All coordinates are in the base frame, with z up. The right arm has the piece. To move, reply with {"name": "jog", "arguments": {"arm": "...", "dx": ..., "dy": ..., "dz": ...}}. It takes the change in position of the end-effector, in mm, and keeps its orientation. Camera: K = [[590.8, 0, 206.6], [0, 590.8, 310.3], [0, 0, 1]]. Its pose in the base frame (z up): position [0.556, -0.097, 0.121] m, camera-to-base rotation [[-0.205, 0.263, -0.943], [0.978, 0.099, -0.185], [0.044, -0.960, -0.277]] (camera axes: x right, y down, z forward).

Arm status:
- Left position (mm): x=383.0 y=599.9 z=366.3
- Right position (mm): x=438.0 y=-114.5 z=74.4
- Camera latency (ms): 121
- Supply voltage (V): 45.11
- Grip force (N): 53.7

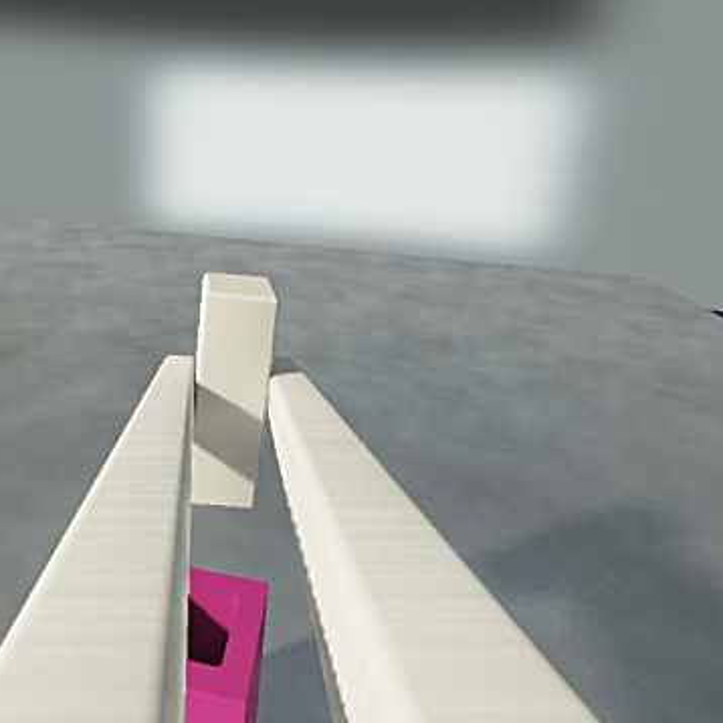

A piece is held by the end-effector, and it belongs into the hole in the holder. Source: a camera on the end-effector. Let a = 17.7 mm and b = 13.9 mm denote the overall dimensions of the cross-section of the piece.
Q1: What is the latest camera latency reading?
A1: 121 ms

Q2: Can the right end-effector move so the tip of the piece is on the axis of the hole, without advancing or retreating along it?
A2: {"name": "jog", "arguments": {"arm": "right", "dx": 17.7, "dy": -0.5, "dz": 0.0}}
